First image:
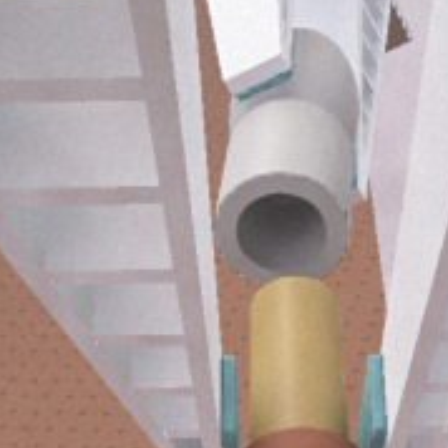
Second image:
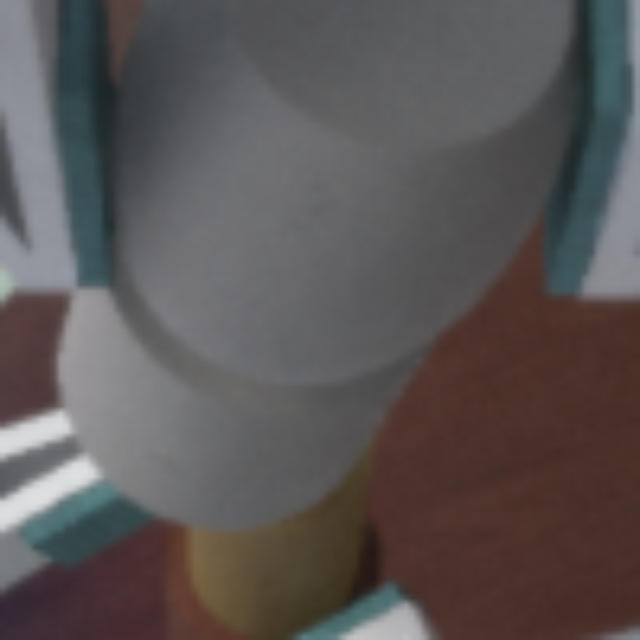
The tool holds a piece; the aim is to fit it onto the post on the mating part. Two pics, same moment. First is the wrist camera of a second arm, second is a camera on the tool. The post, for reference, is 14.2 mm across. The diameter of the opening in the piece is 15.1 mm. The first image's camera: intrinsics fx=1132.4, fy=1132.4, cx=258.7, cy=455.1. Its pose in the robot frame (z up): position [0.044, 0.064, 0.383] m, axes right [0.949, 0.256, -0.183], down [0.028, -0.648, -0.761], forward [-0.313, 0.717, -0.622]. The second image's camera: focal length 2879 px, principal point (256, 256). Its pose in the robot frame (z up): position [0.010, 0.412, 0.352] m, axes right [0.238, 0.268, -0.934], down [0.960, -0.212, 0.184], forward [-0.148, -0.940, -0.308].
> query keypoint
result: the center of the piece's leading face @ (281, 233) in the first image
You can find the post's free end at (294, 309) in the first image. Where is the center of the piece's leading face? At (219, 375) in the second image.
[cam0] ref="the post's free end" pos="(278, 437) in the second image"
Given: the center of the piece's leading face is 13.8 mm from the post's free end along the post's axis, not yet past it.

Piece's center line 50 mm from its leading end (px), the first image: (296, 93)
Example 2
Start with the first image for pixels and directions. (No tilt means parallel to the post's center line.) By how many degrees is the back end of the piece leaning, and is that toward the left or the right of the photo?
4.3°, toward the right.
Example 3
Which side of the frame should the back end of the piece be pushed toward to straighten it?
Left
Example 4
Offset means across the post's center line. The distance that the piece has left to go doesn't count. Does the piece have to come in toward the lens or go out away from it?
out
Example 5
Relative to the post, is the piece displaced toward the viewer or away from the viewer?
Toward the viewer
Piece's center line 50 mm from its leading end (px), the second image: (361, 69)
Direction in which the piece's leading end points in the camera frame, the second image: [-0.16, 0.36, 0.92]
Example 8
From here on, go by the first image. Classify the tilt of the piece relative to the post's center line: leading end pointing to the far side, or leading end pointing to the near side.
Near side
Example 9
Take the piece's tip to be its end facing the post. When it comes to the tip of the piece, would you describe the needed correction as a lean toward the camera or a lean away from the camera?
Away
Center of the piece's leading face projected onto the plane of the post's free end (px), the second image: (220, 439)
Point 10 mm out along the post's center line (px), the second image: (280, 392)
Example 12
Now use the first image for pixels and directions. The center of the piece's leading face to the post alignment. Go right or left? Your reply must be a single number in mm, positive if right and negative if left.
1.7
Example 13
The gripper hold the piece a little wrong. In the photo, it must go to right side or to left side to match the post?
Right side
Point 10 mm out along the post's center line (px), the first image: (293, 266)
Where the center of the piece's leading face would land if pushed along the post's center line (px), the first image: (283, 291)
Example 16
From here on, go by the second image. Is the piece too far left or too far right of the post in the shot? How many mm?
Left, 4.3 mm
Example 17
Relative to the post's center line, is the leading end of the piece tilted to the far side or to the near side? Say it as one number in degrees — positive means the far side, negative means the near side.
0.5
